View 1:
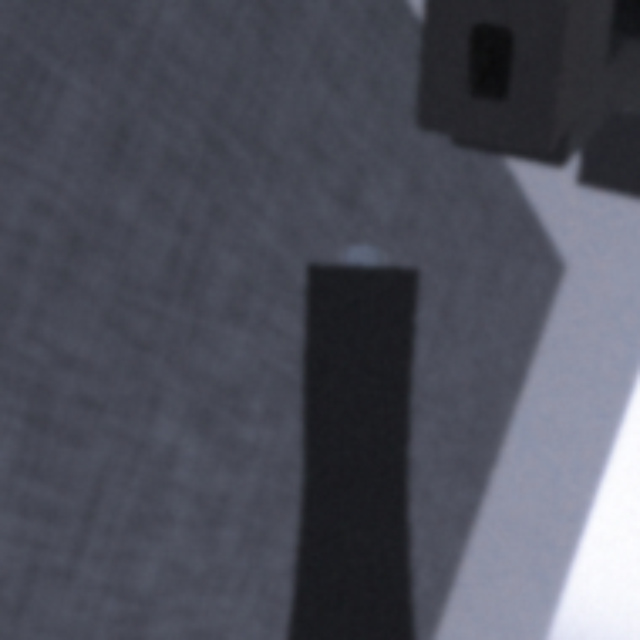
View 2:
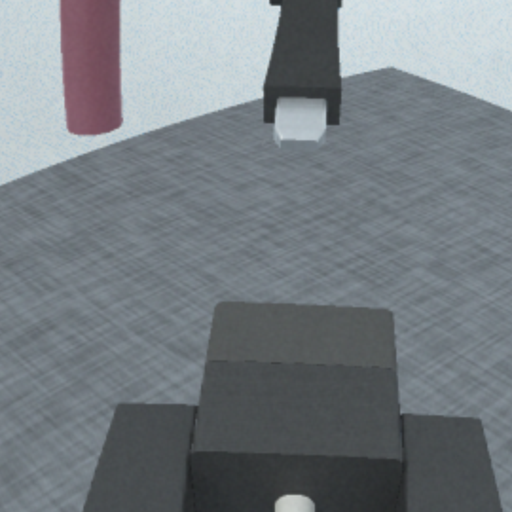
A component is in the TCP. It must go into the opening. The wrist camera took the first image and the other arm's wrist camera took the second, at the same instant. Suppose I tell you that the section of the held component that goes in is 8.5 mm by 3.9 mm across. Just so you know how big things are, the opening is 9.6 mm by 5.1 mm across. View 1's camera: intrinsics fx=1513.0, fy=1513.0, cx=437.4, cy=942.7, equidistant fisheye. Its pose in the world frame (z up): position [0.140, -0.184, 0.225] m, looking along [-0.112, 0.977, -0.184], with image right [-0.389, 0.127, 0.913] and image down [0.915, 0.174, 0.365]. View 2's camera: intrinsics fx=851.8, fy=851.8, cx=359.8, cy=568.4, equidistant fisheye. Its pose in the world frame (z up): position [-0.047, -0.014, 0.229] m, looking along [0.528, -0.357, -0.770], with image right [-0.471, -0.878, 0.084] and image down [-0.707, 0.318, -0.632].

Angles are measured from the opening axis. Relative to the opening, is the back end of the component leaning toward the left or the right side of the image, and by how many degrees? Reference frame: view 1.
Toward the right side, 21 degrees
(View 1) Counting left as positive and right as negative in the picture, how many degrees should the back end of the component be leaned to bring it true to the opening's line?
21°
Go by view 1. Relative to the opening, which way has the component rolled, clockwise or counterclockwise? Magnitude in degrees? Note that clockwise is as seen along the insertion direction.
Clockwise, 1°
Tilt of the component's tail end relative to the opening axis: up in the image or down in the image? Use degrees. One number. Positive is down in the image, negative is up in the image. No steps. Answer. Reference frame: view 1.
1
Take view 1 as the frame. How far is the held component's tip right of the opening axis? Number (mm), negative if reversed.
4
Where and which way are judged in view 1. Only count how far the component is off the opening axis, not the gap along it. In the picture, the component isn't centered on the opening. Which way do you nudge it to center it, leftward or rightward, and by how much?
Leftward, 4 mm
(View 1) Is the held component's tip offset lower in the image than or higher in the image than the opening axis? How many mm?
Lower, 3 mm
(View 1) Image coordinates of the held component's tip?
(361, 275)
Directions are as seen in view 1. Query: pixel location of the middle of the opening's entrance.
(489, 62)
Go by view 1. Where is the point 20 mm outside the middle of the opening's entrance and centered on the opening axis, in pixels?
(429, 123)
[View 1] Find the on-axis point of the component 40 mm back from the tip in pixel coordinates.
(352, 563)
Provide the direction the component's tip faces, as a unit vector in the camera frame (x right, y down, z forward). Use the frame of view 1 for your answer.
[-0.02, -0.82, 0.57]
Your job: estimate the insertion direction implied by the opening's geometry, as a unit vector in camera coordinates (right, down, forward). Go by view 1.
[0.33, -0.76, 0.56]
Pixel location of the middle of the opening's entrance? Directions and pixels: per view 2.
(301, 357)
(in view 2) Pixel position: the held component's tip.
(298, 145)
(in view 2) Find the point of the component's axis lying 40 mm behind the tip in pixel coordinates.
(310, 1)
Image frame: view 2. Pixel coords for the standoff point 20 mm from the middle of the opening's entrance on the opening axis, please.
(306, 265)
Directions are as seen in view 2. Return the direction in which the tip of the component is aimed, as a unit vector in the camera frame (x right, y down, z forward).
[-0.02, 0.97, -0.25]
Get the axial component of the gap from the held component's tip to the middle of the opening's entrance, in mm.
49 mm
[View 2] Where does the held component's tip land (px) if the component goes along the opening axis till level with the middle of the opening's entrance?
(282, 329)
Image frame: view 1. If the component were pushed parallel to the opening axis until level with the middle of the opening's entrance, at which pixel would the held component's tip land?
(524, 88)
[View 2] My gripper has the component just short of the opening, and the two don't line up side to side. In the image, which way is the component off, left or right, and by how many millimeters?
Left, 3 mm
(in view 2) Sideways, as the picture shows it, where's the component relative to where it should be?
Too far left
